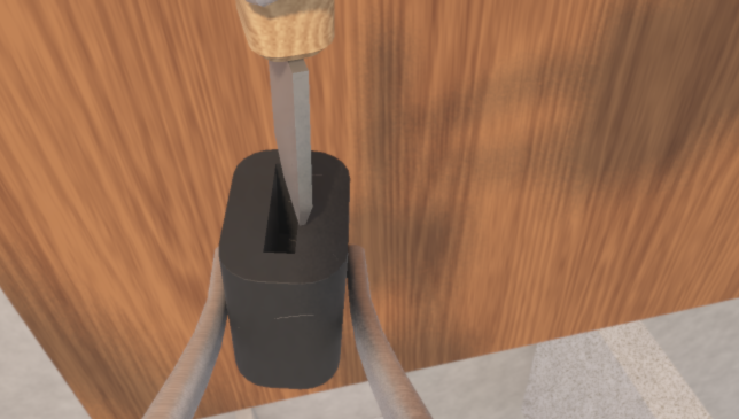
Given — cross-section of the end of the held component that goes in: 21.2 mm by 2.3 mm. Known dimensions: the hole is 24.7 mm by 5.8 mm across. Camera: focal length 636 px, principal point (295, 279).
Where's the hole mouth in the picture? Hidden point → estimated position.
(284, 205)

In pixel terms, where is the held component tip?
(294, 199)

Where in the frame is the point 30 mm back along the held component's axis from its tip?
(286, 60)

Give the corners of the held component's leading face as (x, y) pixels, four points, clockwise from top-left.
(283, 176), (289, 175), (305, 224), (299, 225)

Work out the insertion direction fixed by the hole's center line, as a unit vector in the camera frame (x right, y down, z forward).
[0.01, 0.64, 0.77]

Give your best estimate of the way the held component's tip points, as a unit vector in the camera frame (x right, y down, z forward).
[0.04, 0.62, 0.78]

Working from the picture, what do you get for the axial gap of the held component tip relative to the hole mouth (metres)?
0.002 m

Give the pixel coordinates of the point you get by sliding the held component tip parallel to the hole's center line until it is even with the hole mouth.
(294, 207)

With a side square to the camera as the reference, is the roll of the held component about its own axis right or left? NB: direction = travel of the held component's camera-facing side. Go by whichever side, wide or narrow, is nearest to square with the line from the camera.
Right

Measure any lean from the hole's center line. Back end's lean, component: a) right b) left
b

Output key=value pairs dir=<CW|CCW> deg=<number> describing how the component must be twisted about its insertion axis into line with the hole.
dir=CW deg=17

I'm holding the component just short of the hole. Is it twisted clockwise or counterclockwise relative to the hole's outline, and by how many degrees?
Counterclockwise, 17 degrees.

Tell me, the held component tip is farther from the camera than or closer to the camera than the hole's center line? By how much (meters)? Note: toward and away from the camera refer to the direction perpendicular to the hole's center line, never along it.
0.000 m

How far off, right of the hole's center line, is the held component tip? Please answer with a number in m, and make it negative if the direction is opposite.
0.002
